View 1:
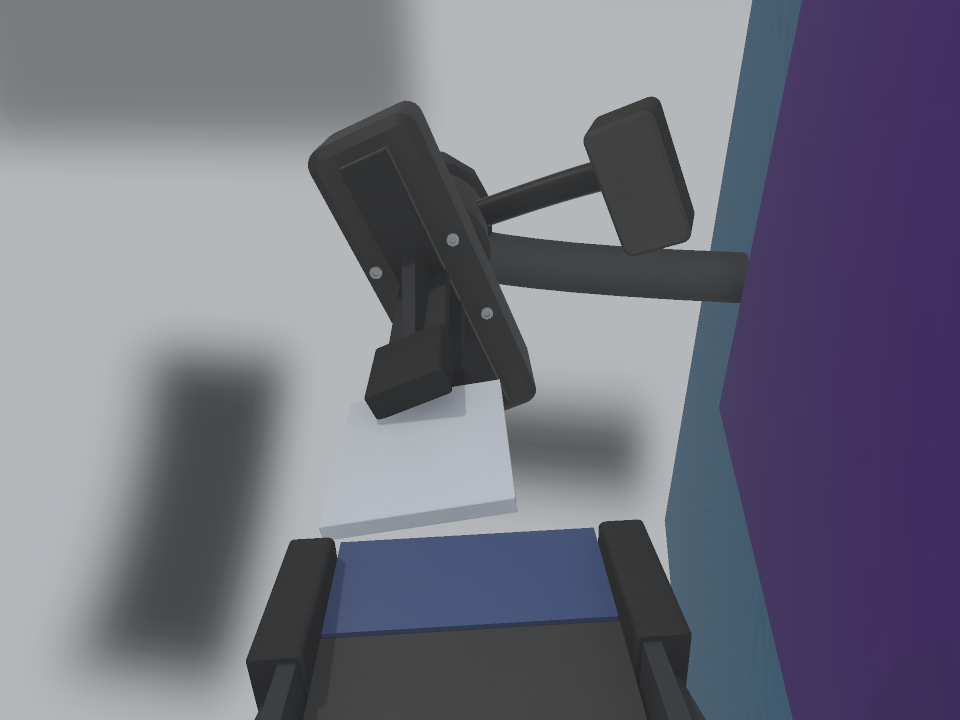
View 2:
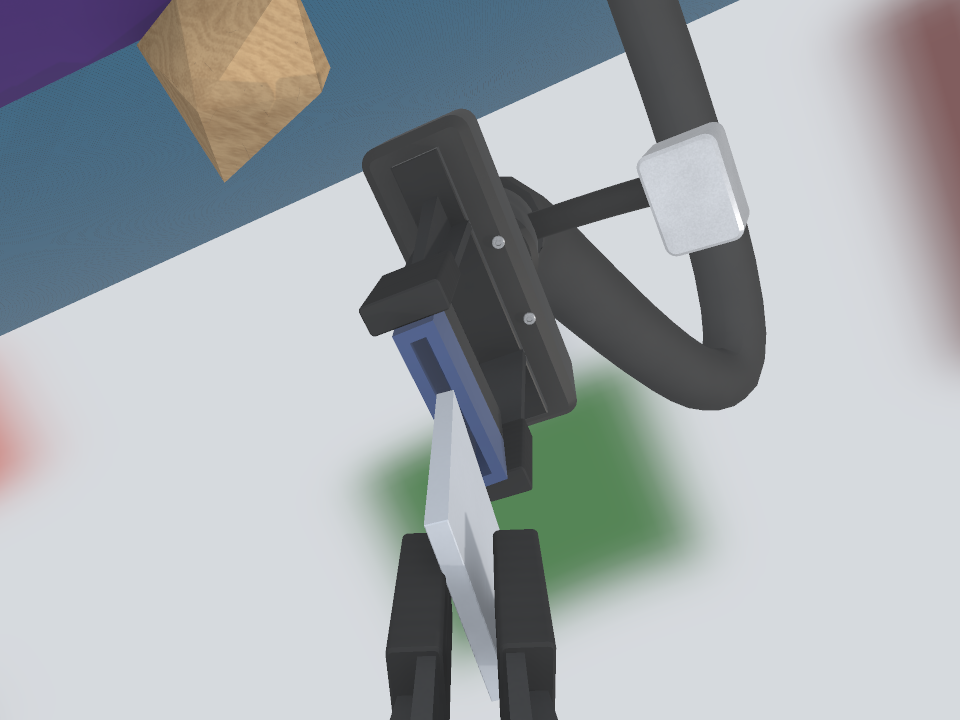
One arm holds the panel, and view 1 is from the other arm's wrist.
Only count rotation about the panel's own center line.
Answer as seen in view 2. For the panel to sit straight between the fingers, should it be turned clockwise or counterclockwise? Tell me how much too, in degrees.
13.9° clockwise
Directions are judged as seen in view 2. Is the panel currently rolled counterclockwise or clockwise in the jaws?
Counterclockwise
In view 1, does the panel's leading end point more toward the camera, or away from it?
Toward
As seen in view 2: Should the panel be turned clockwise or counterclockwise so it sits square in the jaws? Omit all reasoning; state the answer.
Clockwise
